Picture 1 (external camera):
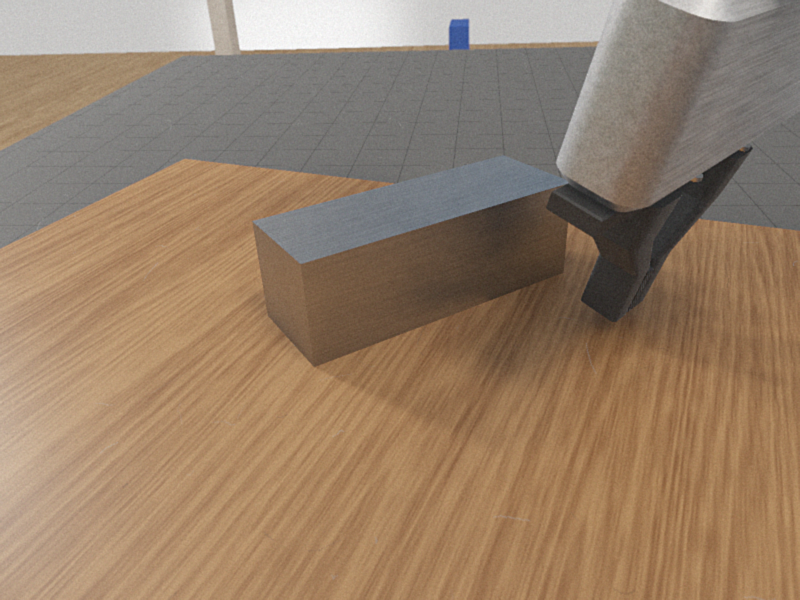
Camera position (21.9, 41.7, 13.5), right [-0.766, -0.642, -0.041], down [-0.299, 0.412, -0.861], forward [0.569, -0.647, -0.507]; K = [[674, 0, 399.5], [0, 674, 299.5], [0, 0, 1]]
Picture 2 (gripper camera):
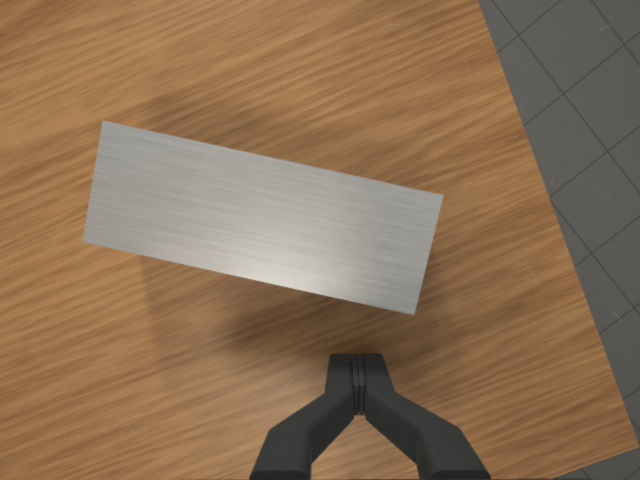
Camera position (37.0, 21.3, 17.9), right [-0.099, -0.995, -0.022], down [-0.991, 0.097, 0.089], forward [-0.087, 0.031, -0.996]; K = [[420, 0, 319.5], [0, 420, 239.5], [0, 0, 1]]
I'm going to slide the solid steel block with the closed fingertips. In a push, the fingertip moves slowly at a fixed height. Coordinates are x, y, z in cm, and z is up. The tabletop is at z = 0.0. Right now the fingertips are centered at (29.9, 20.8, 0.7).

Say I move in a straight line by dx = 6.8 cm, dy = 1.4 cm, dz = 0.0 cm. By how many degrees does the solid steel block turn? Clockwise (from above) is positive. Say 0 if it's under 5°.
-24
